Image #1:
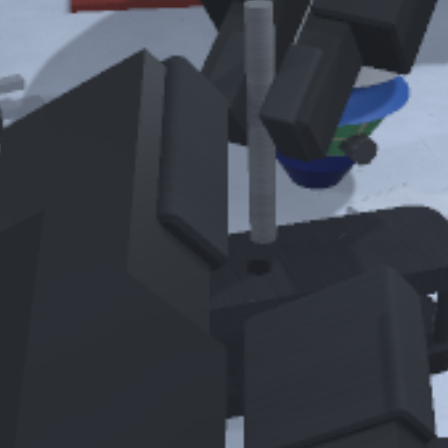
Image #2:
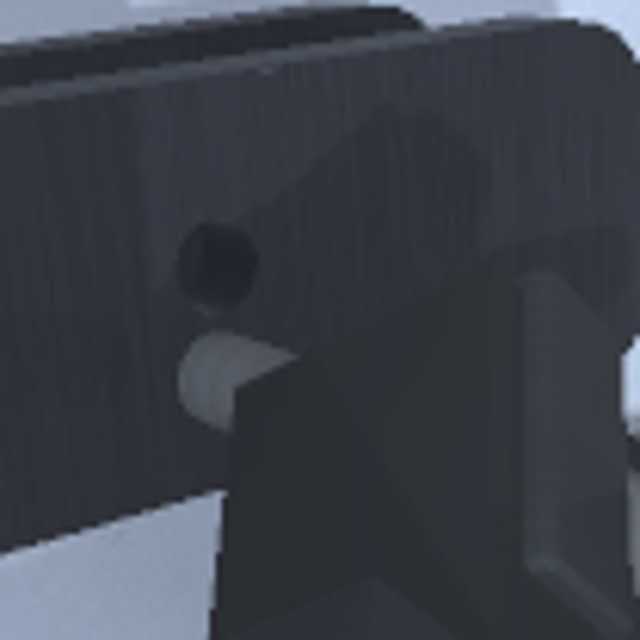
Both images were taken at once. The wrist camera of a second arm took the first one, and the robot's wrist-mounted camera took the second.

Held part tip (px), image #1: (263, 236)
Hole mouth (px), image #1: (258, 267)
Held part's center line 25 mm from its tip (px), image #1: (261, 143)
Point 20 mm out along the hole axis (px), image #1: (260, 194)
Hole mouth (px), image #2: (217, 266)
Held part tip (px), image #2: (217, 377)
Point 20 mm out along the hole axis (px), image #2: (386, 311)
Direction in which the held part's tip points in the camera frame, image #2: [-0.67, -0.26, 0.70]
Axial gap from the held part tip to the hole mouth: 4.0 mm
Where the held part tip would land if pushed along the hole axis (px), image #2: (187, 366)
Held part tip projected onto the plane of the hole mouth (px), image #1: (262, 250)
